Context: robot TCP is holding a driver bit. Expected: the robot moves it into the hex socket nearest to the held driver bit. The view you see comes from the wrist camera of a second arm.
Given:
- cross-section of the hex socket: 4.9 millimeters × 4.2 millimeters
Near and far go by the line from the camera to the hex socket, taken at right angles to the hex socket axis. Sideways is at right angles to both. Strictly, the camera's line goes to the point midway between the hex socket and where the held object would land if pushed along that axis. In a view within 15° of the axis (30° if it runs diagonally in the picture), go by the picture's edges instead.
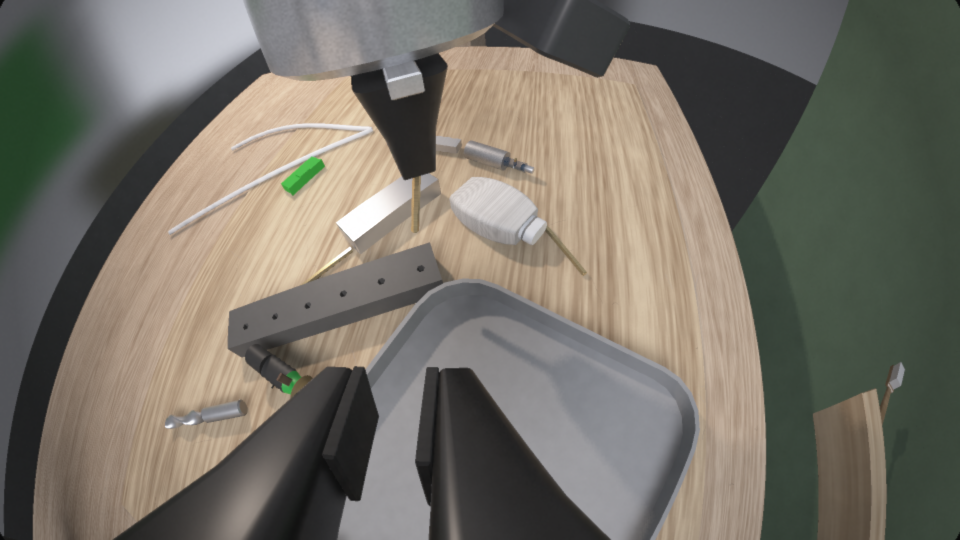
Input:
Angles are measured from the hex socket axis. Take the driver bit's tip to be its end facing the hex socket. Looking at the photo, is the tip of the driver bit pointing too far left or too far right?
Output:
It's pointing too far left.
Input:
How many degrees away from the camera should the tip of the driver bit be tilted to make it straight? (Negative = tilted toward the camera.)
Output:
13°
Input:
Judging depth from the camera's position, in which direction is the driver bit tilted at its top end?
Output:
Away from the camera's position
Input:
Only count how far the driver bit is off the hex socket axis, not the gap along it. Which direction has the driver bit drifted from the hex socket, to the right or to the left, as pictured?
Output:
It has drifted to the right.
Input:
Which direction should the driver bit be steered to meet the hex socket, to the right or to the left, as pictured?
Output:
It should be steered to the left.
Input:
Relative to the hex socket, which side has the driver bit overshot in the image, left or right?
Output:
Right
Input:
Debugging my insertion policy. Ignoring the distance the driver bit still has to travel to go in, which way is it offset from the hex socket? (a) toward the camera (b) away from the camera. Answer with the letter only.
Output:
b
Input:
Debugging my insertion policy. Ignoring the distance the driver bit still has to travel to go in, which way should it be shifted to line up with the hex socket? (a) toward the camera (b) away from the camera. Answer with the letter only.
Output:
a
